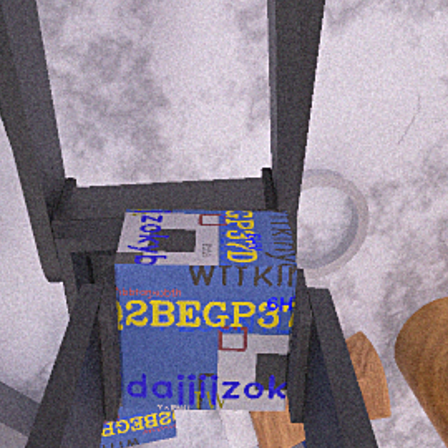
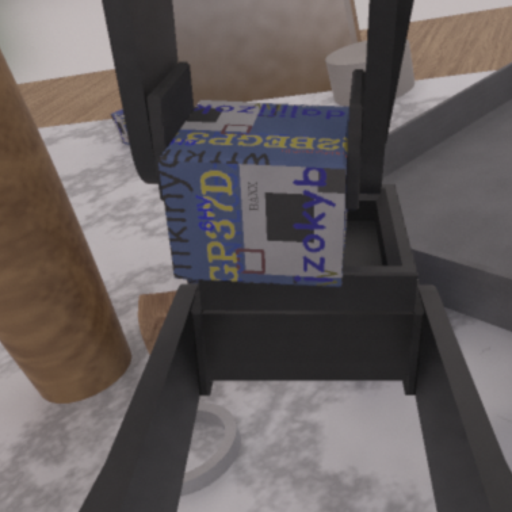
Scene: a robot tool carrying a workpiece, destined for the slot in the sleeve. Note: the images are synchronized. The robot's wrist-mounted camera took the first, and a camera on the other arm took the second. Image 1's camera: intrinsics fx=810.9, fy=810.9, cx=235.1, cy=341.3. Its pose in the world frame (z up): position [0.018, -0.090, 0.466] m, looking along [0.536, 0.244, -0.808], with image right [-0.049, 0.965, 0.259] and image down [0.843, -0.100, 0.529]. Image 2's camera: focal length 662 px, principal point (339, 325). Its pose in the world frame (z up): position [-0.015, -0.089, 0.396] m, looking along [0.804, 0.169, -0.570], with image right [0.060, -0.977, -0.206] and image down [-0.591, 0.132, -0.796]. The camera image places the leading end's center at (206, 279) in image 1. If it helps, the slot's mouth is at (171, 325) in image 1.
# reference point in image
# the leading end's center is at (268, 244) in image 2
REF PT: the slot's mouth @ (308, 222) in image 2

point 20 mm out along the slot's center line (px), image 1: (165, 391)
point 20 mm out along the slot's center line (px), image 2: (309, 115)
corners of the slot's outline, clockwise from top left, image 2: (240, 190), (376, 191), (389, 260), (226, 258)
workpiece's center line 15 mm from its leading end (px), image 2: (265, 162)
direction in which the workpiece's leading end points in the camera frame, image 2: [-0.03, 0.81, 0.59]
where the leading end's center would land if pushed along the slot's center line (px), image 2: (268, 246)
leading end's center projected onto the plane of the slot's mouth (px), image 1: (206, 278)
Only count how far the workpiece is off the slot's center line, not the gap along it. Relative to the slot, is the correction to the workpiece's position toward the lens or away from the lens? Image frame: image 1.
Away from the lens
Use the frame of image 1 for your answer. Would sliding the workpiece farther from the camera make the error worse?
No
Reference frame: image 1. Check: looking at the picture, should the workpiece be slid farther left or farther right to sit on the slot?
Farther left
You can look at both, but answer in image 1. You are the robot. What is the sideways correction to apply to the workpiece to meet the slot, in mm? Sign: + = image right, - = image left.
-5.8 mm
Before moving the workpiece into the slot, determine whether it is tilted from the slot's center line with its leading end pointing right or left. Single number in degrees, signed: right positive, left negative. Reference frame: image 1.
0
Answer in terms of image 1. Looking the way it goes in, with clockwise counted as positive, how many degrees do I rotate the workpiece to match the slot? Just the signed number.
-5
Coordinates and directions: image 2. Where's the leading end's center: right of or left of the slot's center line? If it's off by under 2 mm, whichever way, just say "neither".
left
